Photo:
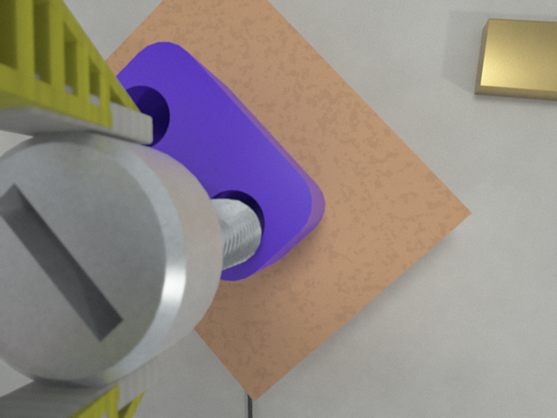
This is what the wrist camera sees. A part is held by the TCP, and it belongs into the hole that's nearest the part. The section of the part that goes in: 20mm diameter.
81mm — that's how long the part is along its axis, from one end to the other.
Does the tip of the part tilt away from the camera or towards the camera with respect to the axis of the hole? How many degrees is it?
2.0° towards

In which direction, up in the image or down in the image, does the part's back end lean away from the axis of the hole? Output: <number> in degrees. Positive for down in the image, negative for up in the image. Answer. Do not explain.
0.4

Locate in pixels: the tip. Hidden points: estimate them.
(230, 232)

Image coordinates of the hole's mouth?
(232, 223)

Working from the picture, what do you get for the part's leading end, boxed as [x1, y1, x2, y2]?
[202, 202, 259, 262]

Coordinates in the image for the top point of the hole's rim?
(228, 190)

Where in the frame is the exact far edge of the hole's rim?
(200, 227)

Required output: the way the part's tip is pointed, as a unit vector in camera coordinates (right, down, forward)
[0.21, -0.01, 0.98]

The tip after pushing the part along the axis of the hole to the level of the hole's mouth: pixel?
(234, 231)
